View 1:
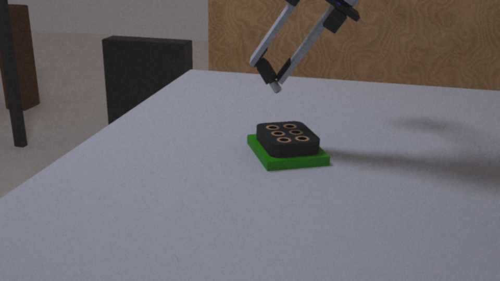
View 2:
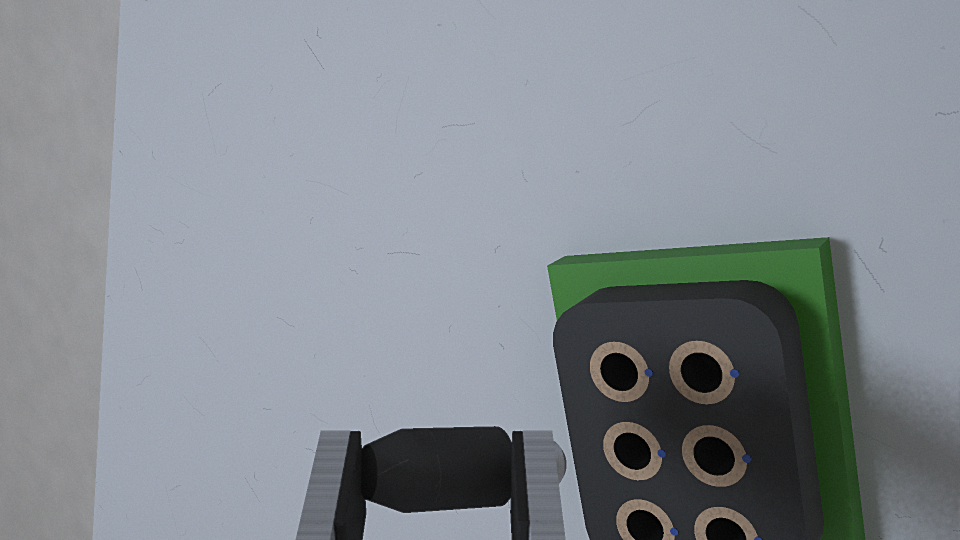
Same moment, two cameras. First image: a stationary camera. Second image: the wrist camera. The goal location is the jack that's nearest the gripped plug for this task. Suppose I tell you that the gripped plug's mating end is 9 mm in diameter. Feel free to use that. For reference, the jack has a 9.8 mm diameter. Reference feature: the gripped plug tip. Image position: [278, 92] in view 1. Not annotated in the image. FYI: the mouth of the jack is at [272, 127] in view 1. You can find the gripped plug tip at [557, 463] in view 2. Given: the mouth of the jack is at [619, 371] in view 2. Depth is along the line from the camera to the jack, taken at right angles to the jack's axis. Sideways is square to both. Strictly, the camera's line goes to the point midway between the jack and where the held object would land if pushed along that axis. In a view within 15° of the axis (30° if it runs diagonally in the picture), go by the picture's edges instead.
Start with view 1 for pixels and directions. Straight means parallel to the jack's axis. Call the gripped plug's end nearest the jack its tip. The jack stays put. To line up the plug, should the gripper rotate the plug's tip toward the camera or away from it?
Rotate the tip 10° away from the camera.
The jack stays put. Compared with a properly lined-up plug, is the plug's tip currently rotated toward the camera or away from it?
The tip is rotated 10° toward the camera.
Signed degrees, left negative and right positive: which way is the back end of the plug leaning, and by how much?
-33°
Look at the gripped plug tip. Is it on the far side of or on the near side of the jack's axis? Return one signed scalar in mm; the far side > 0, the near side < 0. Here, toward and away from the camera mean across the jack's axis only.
-2.5
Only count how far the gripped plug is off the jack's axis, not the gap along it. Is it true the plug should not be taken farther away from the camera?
No
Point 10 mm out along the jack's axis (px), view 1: [273, 118]
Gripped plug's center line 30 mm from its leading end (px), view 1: [264, 68]
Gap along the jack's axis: 41.9 mm
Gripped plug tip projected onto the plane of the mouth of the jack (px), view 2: [637, 388]
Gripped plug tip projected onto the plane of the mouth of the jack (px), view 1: [277, 128]
